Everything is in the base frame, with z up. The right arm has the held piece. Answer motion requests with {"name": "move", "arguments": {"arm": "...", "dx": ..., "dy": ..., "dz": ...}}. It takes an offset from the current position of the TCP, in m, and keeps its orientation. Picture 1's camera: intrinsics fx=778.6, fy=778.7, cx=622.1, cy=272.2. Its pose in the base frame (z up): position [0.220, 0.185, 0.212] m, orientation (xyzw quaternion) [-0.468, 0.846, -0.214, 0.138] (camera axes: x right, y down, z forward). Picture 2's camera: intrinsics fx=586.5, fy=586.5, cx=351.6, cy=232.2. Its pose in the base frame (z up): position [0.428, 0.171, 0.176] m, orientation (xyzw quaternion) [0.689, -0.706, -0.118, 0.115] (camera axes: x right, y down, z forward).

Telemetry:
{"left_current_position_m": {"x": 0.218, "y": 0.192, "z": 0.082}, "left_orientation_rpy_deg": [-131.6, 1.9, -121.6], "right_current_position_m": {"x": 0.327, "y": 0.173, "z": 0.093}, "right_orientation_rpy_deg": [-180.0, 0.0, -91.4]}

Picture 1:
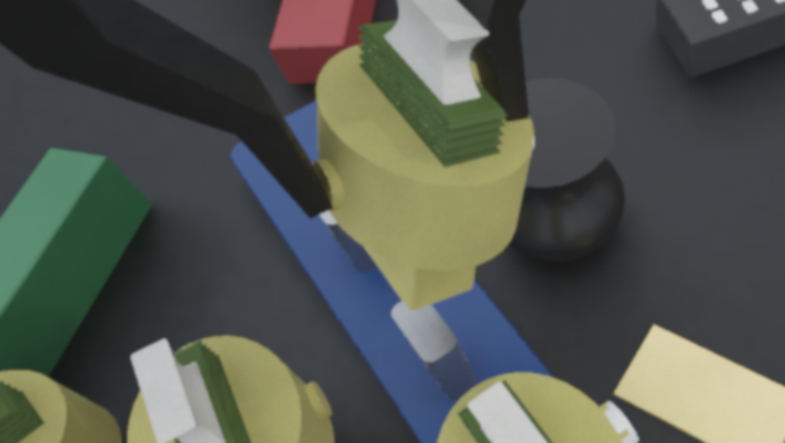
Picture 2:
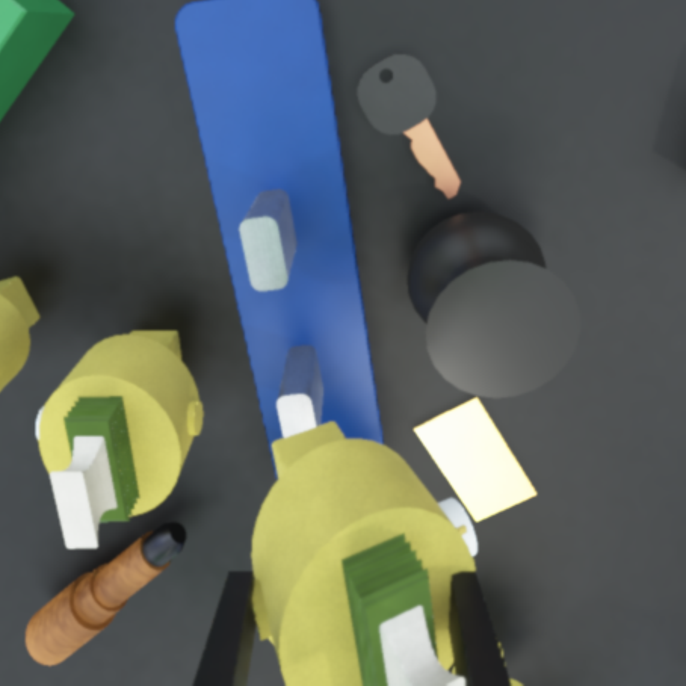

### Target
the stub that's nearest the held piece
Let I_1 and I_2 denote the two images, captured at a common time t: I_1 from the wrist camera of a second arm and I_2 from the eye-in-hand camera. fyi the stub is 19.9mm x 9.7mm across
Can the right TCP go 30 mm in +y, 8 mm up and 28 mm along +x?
{"name": "move", "arguments": {"arm": "right", "dx": 0.028, "dy": 0.030, "dz": 0.008}}
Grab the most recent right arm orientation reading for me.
[-180.0, 0.0, -91.4]
